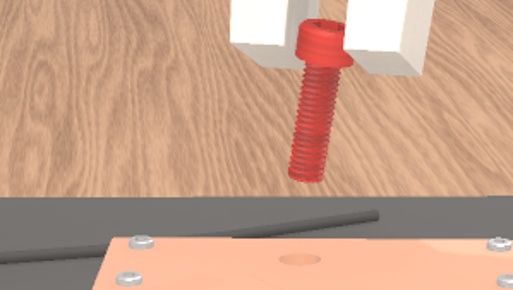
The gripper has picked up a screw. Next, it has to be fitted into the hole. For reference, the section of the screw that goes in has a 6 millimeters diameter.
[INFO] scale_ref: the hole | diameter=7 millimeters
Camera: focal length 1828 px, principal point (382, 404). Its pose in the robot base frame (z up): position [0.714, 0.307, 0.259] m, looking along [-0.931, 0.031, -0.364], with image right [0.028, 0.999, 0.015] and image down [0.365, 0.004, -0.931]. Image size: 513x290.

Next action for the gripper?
Swing the screw's top 9 deg left and 4 deg farther from the camera, pivoting on its lower end. Shift the screw 1 mm left. Then slide it straight in.
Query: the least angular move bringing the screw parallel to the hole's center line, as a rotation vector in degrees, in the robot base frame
[9, -4, 0]
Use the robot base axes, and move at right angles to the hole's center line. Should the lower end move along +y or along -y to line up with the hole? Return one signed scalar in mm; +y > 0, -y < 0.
-1
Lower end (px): (305, 177)
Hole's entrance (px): (299, 259)
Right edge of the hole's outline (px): (321, 259)
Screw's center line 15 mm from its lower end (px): (319, 86)
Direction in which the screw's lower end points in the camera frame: [-0.17, 0.89, 0.42]
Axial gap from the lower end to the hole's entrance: 14 mm
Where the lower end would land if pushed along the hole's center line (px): (305, 260)
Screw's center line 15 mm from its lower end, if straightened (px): (305, 84)
